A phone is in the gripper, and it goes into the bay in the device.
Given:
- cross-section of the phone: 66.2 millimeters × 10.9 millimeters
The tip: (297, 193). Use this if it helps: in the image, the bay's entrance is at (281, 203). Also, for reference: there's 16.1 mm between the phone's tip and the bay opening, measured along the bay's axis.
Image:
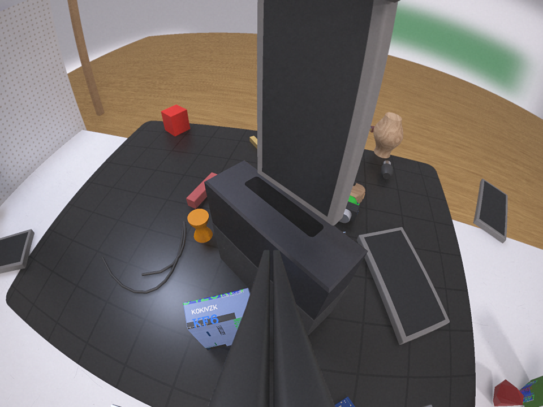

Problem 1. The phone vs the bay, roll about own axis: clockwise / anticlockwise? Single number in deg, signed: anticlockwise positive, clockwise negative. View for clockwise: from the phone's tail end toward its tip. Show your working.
Across its tip, its midline runs from (263, 170) to (336, 221)
Matched to the bay, that would run from (264, 170) to (336, 222)
So it's rolled about 1° anticlockwise
=> 1

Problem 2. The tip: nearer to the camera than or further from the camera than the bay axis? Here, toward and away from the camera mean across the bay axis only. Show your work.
Tip at (297, 193), bay at (281, 203)
Gap along the axis ≈ 16.1 mm
Pushed straight in, it lands at (295, 210)
Its miss has a component of 5.2 px nearer to the camera
Scale that way ≈ 1.05 px/mm
Offset = 5.2 / 1.05 = 5.0 mm
=> nearer

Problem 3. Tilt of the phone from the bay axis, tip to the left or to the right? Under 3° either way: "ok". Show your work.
Tip at (297, 193)
50 mm back along its center line: (305, 126)
If it were straight, that would be at (305, 126)
The difference has a component of 0.0 px to the left
At about 1.9 px/mm, that's 0.0 / 1.9 = 0.0 mm
Its tail end leans asin(0.0 / 50) = 0° that way
=> ok
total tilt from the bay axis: 0°
